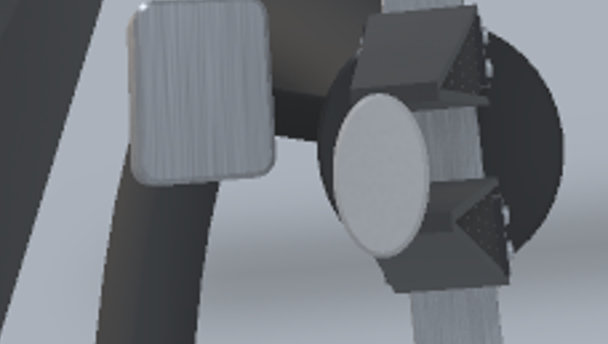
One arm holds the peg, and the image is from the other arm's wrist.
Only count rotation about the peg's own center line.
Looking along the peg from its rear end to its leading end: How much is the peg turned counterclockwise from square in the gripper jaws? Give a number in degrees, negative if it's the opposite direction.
4

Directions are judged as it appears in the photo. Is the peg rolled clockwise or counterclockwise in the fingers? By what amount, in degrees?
4° clockwise

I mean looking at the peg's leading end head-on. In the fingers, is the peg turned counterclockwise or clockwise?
Clockwise

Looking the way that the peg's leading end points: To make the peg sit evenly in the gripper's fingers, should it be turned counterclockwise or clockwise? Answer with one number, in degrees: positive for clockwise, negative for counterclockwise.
4
